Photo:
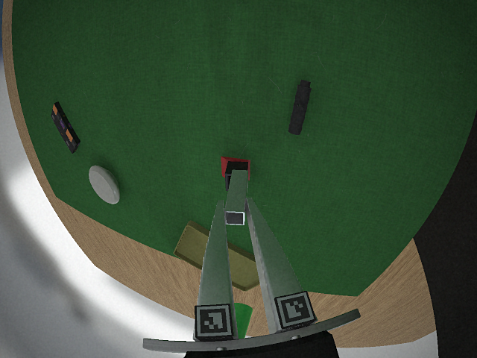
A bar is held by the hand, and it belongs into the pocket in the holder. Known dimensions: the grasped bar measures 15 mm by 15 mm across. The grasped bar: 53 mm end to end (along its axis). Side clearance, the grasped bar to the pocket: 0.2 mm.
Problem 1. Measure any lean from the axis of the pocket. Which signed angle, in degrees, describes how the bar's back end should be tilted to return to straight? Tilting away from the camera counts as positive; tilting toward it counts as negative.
-2°
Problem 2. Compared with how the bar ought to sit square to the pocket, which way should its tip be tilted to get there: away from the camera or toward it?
Away from the camera
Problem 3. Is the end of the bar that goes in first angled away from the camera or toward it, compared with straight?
toward
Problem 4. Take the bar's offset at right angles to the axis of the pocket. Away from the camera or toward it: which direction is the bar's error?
Toward the camera.
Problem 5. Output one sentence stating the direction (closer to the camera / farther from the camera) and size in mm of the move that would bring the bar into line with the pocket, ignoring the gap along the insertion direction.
Move it 14 mm farther from the camera.
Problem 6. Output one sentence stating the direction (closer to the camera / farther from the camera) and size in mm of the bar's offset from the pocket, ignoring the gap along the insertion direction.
The bar is 14 mm closer to the camera.
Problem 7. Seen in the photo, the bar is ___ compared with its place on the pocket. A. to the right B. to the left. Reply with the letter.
A
